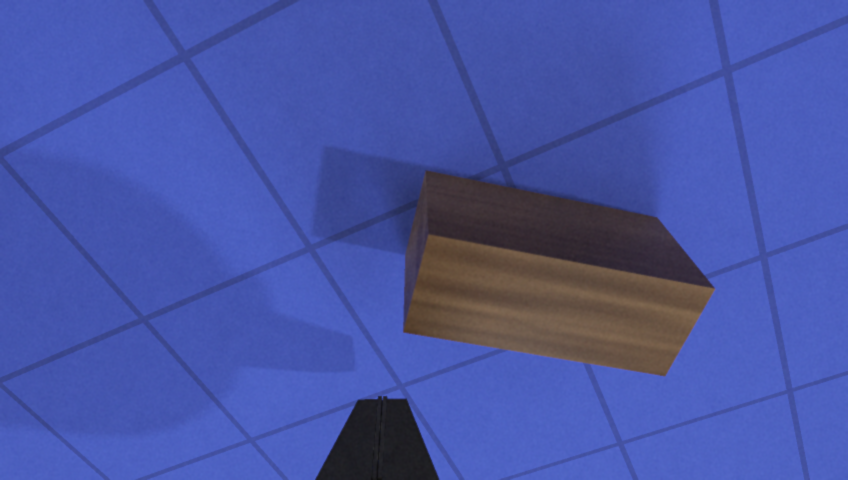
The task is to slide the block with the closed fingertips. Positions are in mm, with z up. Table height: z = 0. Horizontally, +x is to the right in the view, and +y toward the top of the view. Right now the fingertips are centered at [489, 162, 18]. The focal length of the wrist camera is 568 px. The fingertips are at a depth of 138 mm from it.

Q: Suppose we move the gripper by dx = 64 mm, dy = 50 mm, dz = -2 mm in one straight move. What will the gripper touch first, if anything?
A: The block

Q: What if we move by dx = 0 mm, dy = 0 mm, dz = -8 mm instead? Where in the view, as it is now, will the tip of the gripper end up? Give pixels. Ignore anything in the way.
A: [385, 388]

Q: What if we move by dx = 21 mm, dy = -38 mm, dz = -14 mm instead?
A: [462, 467]
